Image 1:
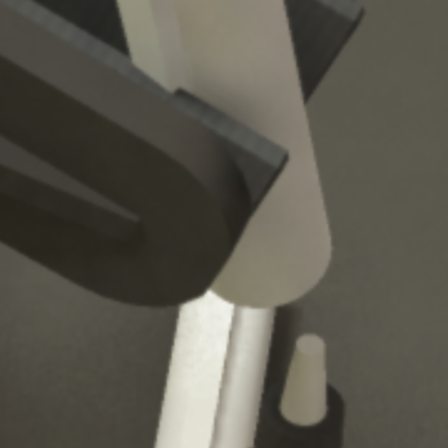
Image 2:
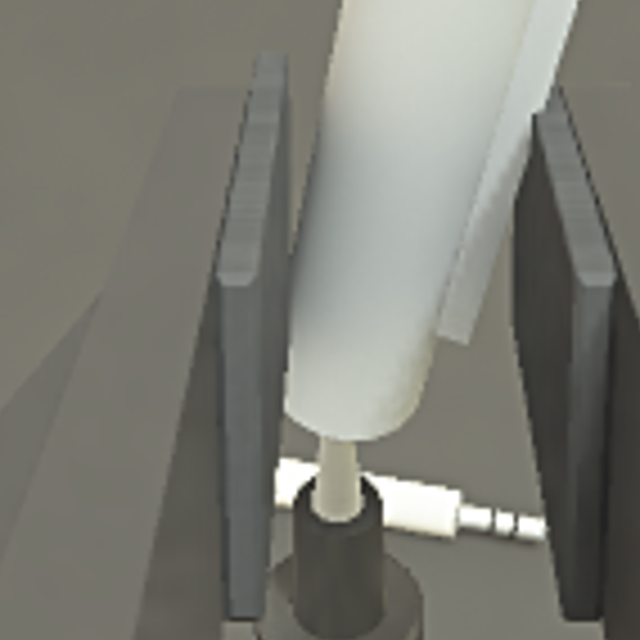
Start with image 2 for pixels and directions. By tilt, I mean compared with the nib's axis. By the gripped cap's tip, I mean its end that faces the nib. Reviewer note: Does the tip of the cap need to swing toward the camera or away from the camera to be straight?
The tip needs to swing 9° toward the camera.

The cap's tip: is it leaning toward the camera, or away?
away

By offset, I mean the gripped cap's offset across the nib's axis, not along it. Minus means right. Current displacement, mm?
-0.7 mm

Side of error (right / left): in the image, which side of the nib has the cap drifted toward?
Right

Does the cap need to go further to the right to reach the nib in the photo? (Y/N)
N

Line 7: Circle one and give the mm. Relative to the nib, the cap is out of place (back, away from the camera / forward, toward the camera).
Forward, toward the camera, 4.8 mm

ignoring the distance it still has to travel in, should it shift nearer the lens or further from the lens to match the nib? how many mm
further from the lens, 4.8 mm

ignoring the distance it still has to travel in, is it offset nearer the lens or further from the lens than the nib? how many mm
nearer the lens, 4.8 mm

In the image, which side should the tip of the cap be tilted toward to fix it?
Right
